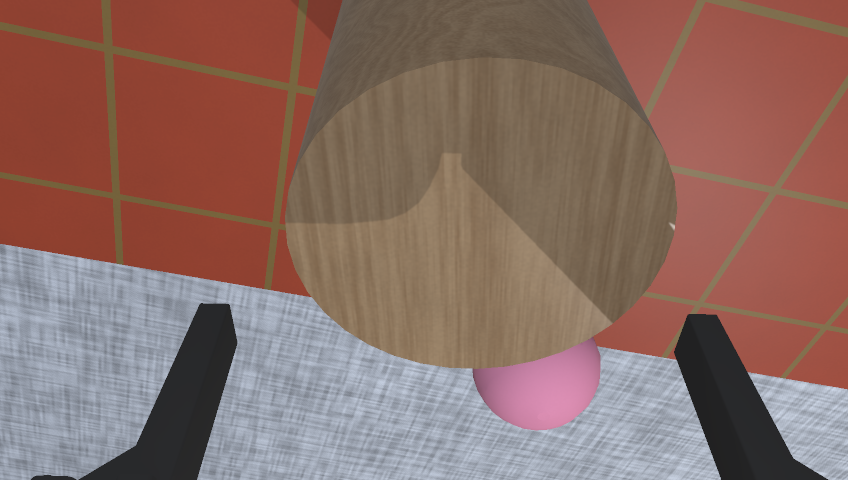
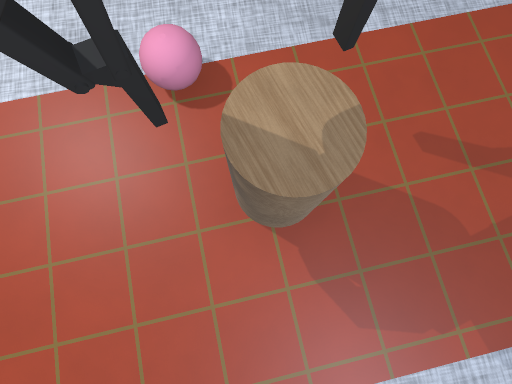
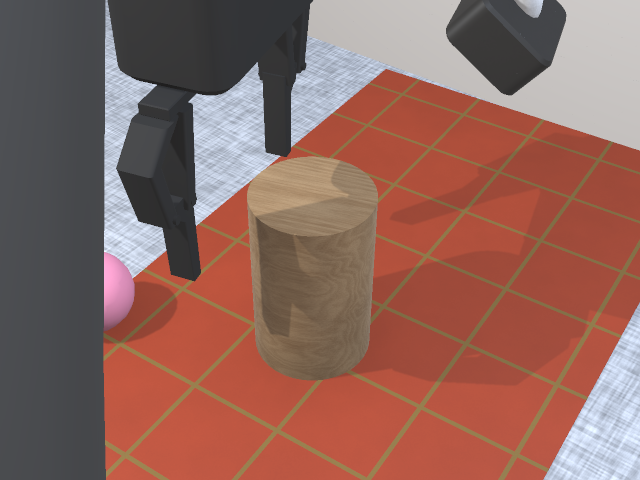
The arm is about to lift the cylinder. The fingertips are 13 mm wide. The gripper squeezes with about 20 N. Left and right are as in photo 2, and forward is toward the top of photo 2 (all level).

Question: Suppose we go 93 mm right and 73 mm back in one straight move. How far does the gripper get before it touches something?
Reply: About 43 mm
